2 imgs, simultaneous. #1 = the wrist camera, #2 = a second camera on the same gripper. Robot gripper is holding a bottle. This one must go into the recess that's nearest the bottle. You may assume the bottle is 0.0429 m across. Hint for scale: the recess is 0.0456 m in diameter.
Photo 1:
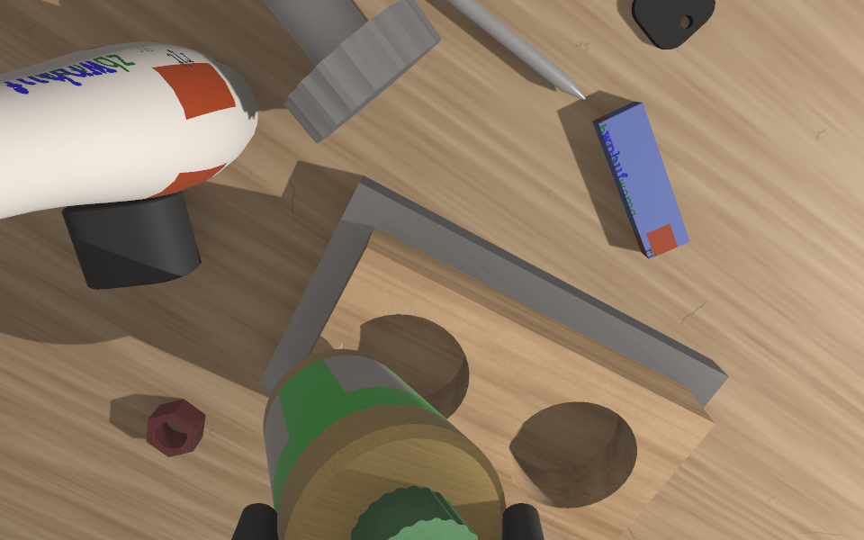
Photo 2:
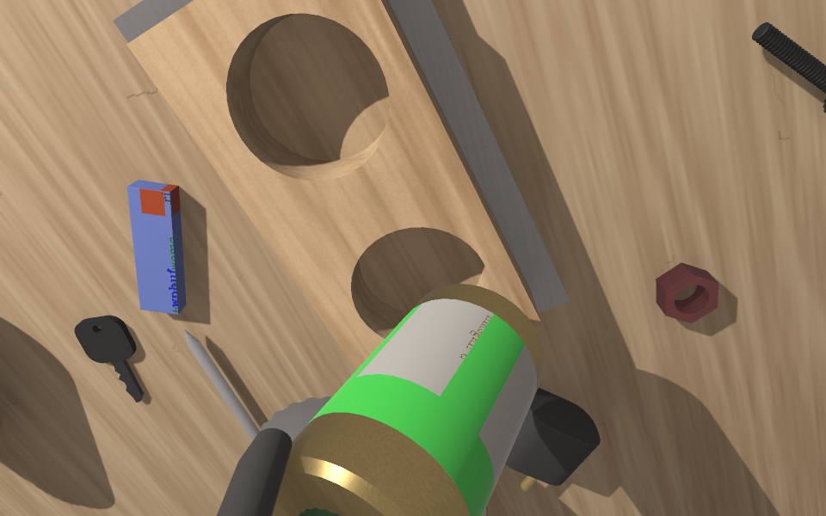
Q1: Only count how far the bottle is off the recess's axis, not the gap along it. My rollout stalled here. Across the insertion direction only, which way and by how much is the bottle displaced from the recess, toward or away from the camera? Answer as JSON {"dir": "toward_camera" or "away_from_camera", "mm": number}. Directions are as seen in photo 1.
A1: {"dir": "away_from_camera", "mm": 7}
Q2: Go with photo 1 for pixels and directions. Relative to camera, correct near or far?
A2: Near
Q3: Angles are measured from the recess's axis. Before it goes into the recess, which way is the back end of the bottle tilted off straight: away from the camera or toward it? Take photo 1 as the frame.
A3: The back end is tilted 20° toward the camera.
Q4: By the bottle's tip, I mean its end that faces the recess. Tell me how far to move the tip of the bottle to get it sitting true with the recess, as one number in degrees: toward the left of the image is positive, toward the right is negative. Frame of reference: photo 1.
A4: -16°
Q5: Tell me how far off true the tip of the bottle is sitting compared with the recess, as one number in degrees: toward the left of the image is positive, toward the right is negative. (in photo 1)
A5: 16°
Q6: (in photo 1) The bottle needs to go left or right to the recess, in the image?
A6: Right
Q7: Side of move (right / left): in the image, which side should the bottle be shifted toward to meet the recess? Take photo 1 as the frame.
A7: Right
